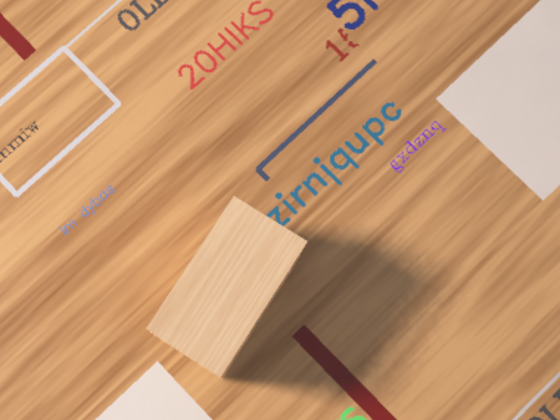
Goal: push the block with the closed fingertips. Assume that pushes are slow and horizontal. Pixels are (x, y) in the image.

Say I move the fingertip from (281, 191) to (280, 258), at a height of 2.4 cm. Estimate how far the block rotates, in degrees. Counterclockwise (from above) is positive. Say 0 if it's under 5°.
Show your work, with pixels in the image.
In the image, it goes mostly down.
The center of mass is at (227, 293).
The push's line passes right of the center of mass.
Pushing down, right of the center of mass, turns it clockwise.
Answer: -21
